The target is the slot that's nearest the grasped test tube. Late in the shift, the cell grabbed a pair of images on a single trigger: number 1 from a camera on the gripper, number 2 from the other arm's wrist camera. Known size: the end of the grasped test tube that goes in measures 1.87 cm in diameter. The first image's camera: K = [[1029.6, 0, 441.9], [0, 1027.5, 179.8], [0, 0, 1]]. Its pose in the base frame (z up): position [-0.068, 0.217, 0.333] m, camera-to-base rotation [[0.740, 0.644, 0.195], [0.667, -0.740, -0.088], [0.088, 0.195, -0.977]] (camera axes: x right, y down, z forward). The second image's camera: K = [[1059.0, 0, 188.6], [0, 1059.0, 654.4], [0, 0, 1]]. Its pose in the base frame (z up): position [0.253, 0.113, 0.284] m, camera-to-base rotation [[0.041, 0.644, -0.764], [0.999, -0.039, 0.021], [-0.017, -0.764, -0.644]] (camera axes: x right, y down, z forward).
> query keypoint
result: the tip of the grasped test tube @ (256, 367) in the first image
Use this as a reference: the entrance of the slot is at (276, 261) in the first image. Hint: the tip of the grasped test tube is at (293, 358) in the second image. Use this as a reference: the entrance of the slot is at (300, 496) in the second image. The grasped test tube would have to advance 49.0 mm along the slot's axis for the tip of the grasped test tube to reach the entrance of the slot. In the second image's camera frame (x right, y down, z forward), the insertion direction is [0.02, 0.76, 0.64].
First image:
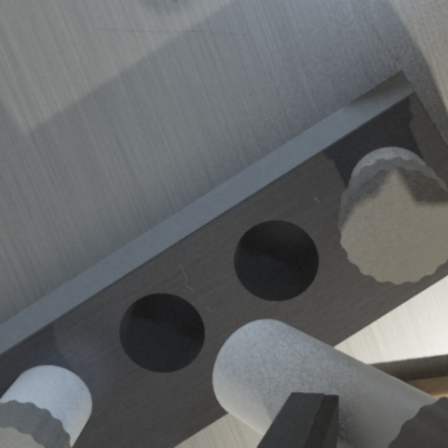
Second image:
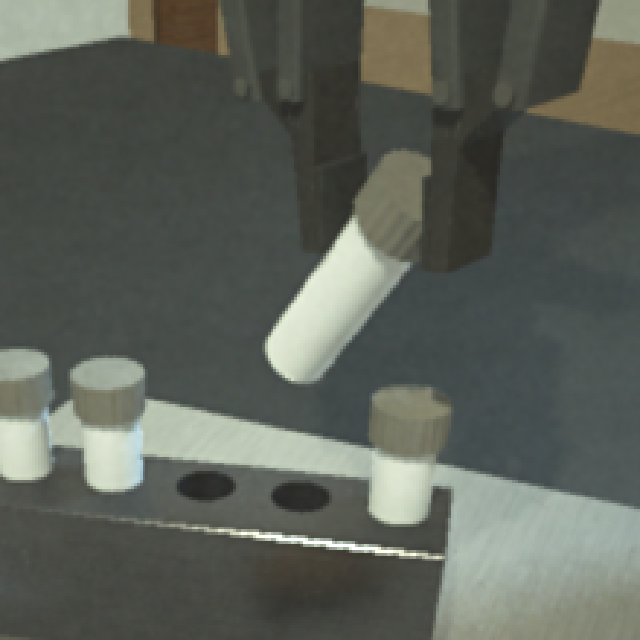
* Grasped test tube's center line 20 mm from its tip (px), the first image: (315, 401)
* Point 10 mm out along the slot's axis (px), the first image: (273, 273)
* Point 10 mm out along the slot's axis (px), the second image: (302, 469)
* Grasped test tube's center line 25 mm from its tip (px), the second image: (337, 300)
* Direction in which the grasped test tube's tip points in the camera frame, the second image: [-0.38, 0.38, 0.84]
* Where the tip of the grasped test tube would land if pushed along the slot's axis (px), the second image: (286, 503)
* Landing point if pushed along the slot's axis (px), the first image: (275, 287)
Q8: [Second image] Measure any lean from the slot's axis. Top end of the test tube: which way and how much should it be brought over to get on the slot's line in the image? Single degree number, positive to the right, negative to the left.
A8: -26°
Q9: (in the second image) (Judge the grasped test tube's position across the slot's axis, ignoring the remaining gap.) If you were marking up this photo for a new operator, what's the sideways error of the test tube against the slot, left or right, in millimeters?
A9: Left, 4.4 mm
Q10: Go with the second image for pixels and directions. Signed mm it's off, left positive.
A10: 4.4 mm
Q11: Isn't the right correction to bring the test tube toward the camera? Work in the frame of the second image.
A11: No
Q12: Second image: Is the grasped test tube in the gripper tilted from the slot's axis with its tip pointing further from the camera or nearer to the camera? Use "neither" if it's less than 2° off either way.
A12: Further
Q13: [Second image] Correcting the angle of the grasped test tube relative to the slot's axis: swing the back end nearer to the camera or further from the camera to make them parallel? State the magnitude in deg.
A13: 23° further
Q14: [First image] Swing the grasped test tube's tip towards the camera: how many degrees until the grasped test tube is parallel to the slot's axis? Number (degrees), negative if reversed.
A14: +10
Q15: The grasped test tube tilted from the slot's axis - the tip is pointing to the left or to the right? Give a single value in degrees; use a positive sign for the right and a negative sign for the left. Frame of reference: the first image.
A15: -33
